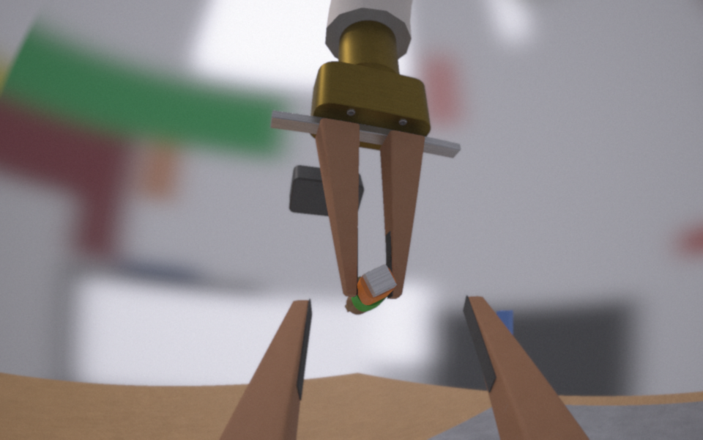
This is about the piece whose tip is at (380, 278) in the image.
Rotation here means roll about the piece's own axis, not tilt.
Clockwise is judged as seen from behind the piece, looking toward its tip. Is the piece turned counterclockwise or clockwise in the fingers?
clockwise

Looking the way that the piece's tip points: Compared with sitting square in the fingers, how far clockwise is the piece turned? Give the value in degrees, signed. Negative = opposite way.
+27

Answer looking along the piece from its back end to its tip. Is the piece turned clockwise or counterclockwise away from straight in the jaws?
clockwise

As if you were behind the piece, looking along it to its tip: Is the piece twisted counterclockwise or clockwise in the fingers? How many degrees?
clockwise, 27°
